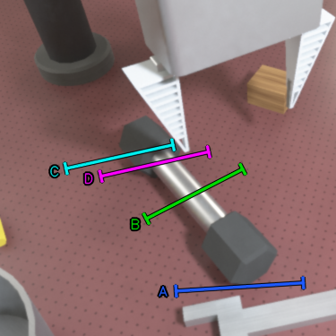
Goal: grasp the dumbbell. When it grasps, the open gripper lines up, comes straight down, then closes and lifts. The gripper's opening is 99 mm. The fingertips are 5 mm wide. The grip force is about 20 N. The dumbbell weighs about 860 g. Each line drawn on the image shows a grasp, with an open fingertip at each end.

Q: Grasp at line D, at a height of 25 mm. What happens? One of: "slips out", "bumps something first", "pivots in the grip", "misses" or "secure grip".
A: slips out
